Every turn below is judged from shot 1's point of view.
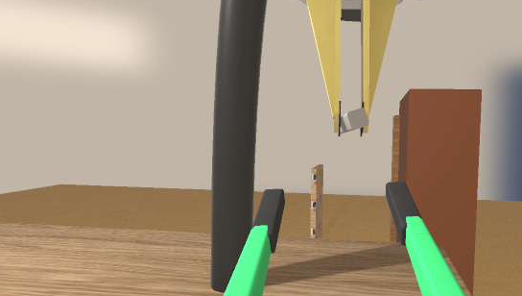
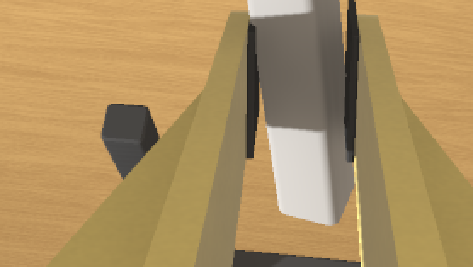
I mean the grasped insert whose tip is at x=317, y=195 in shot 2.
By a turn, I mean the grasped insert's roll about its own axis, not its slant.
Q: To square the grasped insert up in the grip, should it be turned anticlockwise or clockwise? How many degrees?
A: 20° clockwise
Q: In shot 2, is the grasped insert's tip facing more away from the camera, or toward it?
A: away
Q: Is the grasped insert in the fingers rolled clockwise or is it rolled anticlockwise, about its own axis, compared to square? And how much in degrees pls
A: 20° anticlockwise
